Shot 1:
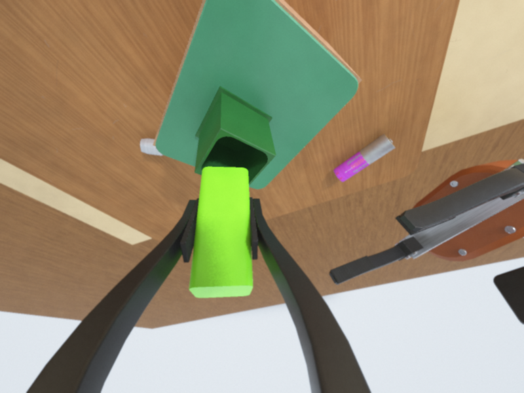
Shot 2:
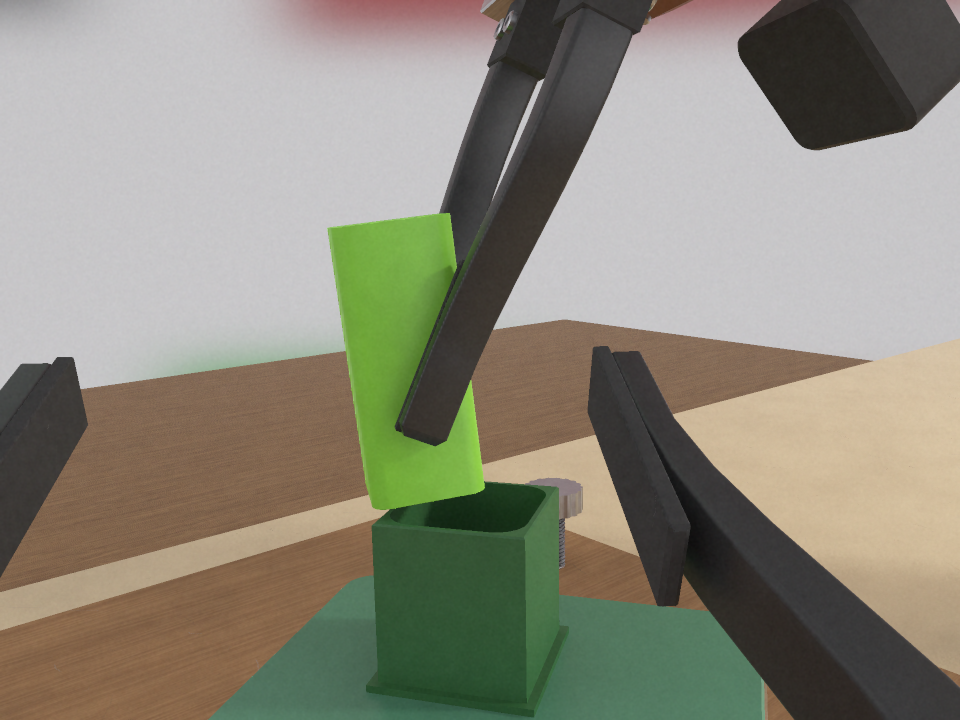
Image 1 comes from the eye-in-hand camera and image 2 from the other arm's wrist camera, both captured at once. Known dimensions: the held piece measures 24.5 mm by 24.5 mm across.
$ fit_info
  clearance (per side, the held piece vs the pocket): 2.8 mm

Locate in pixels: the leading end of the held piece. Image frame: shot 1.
[225, 181]
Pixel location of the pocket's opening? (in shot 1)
[234, 164]
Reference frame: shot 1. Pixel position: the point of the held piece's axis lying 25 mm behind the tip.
[224, 220]
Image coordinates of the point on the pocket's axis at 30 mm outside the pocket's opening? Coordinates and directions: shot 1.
[236, 208]
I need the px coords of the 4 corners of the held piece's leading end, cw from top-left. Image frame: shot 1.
[201, 166], [248, 167], [246, 193], [206, 193]
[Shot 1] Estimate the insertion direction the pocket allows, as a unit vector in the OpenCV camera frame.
[-0.09, -0.78, 0.62]
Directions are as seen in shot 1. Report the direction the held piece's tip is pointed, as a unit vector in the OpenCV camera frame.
[-0.06, -0.84, 0.54]
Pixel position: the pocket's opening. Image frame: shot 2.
[470, 504]
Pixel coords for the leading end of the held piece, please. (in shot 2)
[423, 485]
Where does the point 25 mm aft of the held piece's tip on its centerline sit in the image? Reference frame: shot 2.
[408, 376]
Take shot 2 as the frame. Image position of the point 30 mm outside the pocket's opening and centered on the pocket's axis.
[467, 370]
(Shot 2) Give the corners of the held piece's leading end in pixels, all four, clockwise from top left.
[364, 479], [466, 461], [488, 491], [373, 512]
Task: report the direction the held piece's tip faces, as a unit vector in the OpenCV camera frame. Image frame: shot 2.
[0.12, 0.98, 0.18]
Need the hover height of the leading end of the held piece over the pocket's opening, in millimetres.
3.6
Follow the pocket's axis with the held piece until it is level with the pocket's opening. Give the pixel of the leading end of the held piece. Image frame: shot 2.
[423, 500]
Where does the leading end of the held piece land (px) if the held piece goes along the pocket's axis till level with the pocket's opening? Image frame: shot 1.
[225, 177]
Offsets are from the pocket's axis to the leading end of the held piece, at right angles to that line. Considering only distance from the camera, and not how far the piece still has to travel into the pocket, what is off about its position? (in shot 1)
It is too far from the camera
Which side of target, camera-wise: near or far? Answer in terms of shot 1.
Far.
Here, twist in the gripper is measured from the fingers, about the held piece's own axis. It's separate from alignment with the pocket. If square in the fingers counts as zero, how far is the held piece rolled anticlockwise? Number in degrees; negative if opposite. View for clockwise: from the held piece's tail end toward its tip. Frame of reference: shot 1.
-3
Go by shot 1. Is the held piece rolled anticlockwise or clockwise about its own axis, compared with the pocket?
Anticlockwise
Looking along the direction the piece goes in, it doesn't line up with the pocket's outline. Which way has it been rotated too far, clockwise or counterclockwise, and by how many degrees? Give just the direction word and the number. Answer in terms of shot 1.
counterclockwise 28
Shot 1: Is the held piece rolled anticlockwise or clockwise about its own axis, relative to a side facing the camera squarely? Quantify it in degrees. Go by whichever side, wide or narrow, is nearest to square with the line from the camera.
2° anticlockwise
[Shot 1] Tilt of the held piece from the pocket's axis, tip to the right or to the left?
Right
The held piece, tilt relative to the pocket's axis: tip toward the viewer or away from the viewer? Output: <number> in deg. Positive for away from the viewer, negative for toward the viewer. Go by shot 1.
-6
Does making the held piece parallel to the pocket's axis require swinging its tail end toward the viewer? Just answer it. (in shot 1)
Yes
